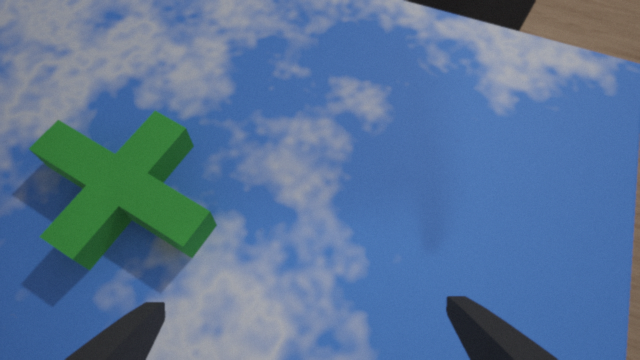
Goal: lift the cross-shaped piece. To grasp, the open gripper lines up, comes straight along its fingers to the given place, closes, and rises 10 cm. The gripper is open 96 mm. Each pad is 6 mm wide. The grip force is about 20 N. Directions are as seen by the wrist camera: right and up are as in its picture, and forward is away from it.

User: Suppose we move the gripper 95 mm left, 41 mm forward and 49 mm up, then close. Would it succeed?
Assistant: Yes.

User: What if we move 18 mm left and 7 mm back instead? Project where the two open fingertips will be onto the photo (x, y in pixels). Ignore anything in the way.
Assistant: (102, 315) and (398, 309)

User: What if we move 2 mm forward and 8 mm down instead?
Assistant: (166, 330) and (445, 324)

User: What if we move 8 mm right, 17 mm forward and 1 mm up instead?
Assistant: (201, 295) and (455, 290)

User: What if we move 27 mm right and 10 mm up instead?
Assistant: (245, 281) and (524, 276)
